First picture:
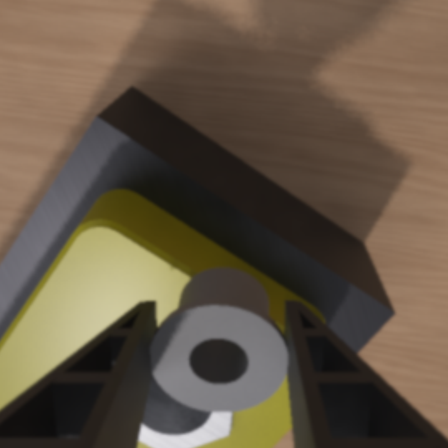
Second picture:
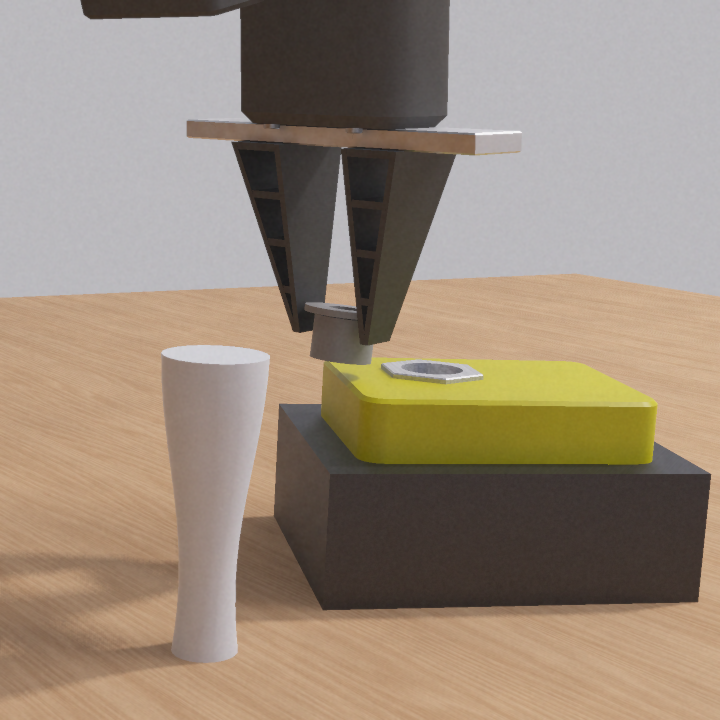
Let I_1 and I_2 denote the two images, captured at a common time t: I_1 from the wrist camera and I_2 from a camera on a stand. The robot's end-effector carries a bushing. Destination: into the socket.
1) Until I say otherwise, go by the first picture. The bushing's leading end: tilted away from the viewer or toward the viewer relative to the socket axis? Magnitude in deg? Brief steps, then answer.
If it were straight, the bushing would be seen about 34° from end-on
It's seen about 39° from end-on
Its rear end leans 39 - 34 = 5° away from the viewer, so its leading end points toward the viewer
=> Toward, 5 deg

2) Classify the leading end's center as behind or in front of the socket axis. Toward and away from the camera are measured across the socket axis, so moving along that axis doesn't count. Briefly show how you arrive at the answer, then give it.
The first picture: leading end at (224, 305), socket at (172, 402)
The second picture: leading end at (340, 359), socket at (431, 368)
Let g be the gap along the axis, d the offset away from the first picture's camera, and s the offset to the right in the first picture
s ≈ 8.6 mm
In the first picture it looks -20.2 mm out along the axis: 0.69 g + 0.72 d - 0.03 s = -20.2
In the second picture it looks 1.0 mm out along the axis: 0.98 g + 0.12 d + 0.13 s = 1.0
Solving: g = 3.7 mm, d = -31.2 mm
=> In front

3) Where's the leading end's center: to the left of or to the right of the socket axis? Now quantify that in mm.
Right, 8.6 mm
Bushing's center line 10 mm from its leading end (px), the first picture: (220, 338)
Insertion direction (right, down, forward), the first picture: [0.01, -0.30, 0.95]
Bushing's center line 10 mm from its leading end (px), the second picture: (344, 327)
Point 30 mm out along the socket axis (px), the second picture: (437, 276)
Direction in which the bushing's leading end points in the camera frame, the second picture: [-0.13, 0.98, 0.12]
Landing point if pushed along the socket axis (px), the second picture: (339, 370)
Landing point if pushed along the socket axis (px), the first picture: (224, 295)

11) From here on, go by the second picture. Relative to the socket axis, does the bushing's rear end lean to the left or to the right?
Right

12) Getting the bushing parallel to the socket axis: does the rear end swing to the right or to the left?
Left
